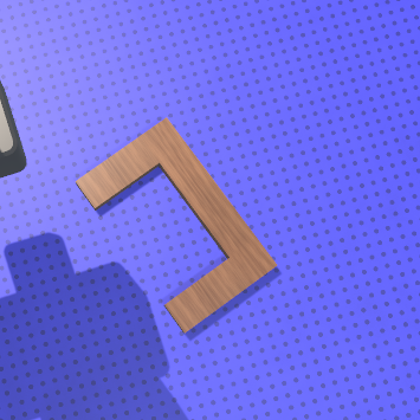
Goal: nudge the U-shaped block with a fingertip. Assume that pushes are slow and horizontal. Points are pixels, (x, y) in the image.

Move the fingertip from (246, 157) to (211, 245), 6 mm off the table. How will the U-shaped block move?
It slides, and turns clockwise by about 25° (seen from above).

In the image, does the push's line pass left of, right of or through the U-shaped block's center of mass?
Right of it

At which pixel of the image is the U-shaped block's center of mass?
(186, 216)

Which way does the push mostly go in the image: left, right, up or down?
down
